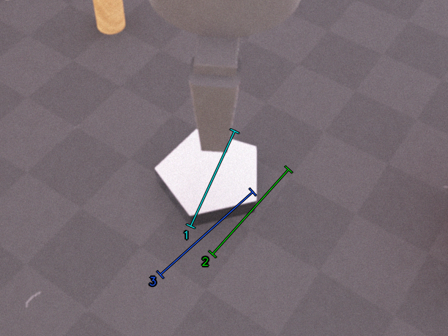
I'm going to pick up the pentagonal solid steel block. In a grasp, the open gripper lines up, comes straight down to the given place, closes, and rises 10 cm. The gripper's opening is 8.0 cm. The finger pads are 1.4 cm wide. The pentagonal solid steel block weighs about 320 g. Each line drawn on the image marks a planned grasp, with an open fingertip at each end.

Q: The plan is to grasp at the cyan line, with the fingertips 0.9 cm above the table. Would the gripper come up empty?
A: No.
